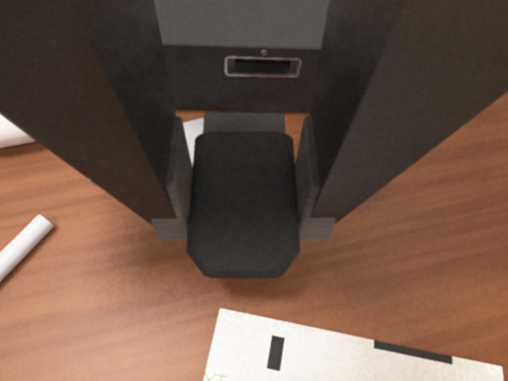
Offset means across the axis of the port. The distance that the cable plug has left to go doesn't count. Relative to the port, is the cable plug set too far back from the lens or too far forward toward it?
Too far forward toward the lens, 4 mm.

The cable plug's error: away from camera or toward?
Toward the camera.

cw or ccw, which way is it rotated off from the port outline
ccw

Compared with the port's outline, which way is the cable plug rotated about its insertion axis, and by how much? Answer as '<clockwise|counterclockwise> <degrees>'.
counterclockwise 2

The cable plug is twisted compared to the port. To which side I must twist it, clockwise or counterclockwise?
Clockwise

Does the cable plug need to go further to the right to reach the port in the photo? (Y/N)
Y
